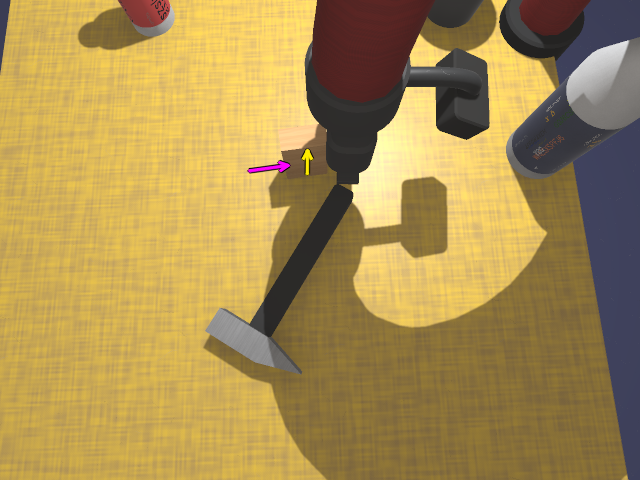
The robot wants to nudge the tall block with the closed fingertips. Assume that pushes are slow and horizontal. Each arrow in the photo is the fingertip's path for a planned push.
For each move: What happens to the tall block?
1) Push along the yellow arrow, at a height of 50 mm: It starts to tip over.
